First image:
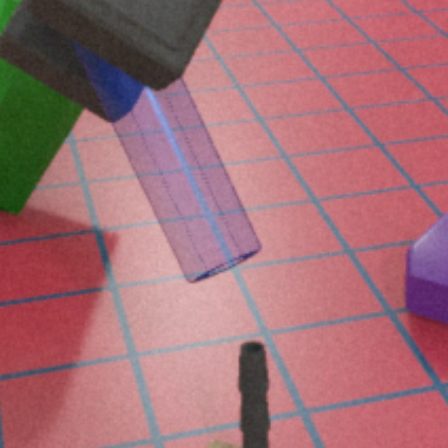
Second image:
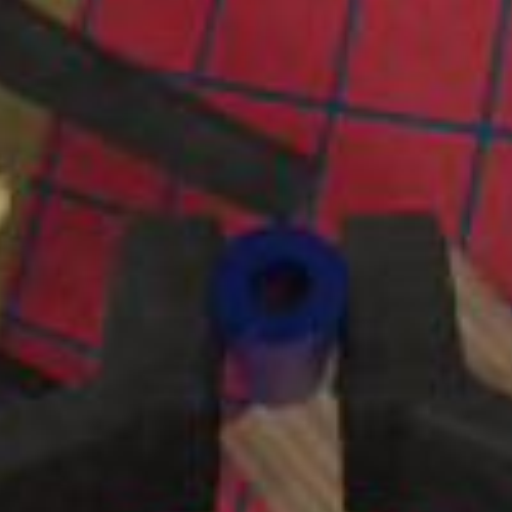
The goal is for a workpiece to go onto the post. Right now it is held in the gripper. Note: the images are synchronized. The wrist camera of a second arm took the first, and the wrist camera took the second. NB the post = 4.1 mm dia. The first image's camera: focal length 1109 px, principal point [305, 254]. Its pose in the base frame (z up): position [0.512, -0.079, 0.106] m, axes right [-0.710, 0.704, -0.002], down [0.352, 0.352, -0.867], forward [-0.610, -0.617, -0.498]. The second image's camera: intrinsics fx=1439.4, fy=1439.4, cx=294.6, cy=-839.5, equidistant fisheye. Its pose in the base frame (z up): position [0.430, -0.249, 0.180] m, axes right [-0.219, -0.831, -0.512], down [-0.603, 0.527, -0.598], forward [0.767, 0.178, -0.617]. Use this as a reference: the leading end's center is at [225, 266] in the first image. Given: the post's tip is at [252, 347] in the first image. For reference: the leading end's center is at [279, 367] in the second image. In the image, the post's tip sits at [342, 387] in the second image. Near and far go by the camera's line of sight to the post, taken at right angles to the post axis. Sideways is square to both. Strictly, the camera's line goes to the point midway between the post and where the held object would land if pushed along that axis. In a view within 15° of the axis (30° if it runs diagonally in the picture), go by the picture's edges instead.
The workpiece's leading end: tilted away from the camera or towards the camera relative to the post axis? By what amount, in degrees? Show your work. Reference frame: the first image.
If it were straight, the workpiece would be seen about 60° from end-on
It's seen about 85° from end-on
Its tail end leans 85 - 60 = 25° away from the camera, so its leading end points towards the camera
So: towards, 25°
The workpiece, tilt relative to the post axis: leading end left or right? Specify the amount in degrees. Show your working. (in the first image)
Leading end at [225, 266]
20 mm back along its center line: [150, 108]
If it were straight, that would be at [218, 105]
The difference has a component of 71.2 px left
At about 9.1 px/mm, that's 71.2 / 9.1 = 7.8 mm
Its tail end leans asin(7.8 / 20) = 23° that way, so its leading end points right
So: right, 23°
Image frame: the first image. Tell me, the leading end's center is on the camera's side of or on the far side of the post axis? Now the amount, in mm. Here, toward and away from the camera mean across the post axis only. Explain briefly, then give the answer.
The first image: leading end at [225, 266], post at [252, 347]
The second image: leading end at [279, 367], post at [342, 387]
Let g be the gap along the axis, d the offset away from the first image's camera, and s the offset to the right in the first image
s ≈ -2.8 mm
In the first image it looks 9.5 mm out along the axis: 0.82 g + 0.57 d + 0.01 s = 9.5
In the second image it looks 5.9 mm out along the axis: 0.49 g - 0.71 d + 0.51 s = 5.9
Solving: g = 12.7 mm, d = -1.6 mm
So: camera's side, 1.6 mm
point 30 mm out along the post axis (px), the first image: [245, 121]
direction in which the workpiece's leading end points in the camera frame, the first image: [0.42, 0.90, 0.12]
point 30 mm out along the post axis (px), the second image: [181, 406]
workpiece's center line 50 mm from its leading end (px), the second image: [279, 291]
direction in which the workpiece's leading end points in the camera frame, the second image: [-0.01, 0.82, 0.57]
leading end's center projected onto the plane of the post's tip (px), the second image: [341, 360]
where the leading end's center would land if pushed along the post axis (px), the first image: [229, 356]
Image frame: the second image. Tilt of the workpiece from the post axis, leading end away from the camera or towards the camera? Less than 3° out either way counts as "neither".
away
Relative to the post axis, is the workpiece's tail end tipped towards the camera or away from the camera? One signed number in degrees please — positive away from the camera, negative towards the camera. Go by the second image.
-32
